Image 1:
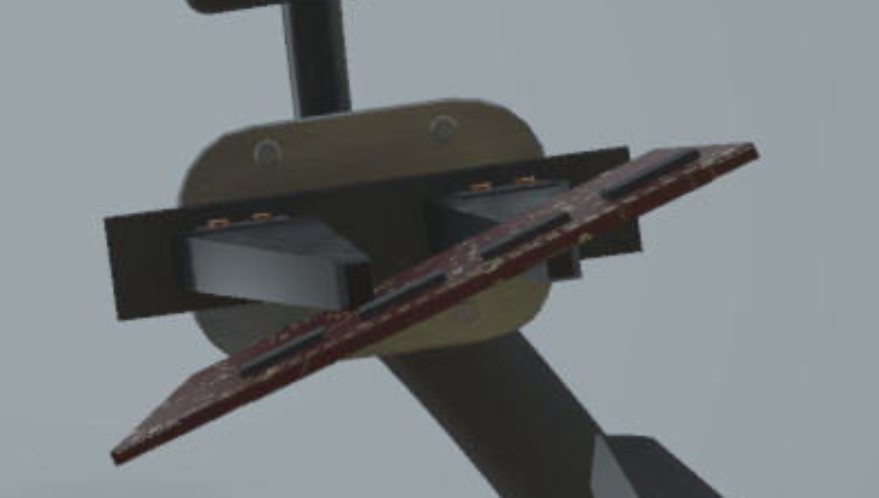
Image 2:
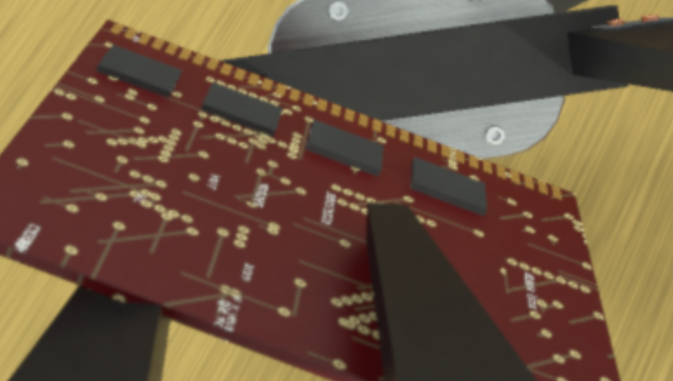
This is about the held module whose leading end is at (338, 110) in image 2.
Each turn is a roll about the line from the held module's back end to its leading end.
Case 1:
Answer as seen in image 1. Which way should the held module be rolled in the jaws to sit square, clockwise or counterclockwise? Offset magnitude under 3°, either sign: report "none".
clockwise
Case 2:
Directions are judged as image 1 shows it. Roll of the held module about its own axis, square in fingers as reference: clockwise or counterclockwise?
counterclockwise
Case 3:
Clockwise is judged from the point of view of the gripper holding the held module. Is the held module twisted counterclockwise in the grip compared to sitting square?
no
